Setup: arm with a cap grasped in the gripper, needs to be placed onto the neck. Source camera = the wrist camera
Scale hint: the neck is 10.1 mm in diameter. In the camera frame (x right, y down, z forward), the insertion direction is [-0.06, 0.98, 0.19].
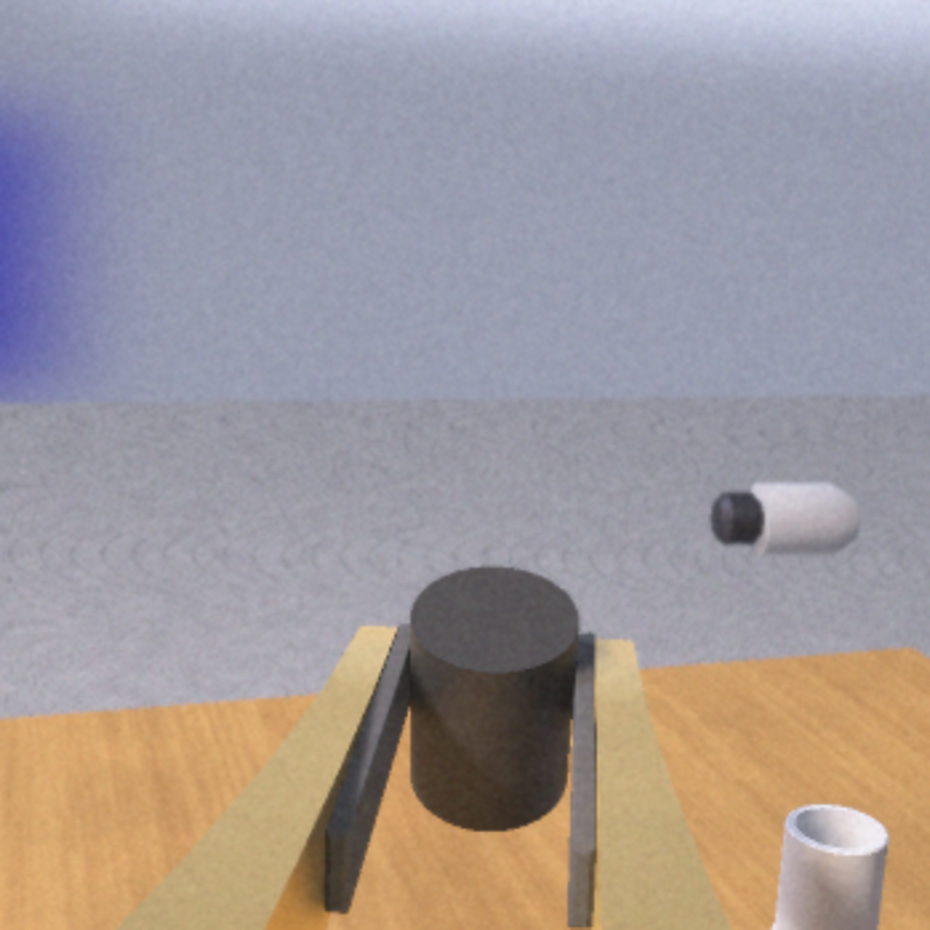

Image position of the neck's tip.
[836, 827]
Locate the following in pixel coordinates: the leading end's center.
[488, 774]
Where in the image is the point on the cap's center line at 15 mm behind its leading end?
[493, 650]
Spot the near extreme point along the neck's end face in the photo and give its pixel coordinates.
[840, 852]
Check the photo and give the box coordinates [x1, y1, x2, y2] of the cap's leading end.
[410, 720, 567, 834]
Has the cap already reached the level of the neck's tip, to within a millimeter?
No
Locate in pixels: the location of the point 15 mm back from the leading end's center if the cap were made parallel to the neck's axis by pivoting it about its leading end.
[498, 623]
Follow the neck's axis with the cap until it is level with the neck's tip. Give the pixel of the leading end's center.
[485, 835]
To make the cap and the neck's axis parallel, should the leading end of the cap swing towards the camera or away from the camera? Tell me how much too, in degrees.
Towards, 18.4 deg
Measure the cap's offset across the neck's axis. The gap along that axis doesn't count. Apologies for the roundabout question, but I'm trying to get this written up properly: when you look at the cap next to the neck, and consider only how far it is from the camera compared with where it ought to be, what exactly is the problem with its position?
It's too close to the camera
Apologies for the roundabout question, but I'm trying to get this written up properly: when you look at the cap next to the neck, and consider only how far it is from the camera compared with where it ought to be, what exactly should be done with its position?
Move it farther from the camera
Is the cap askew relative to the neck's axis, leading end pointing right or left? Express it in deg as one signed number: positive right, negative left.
-1.5
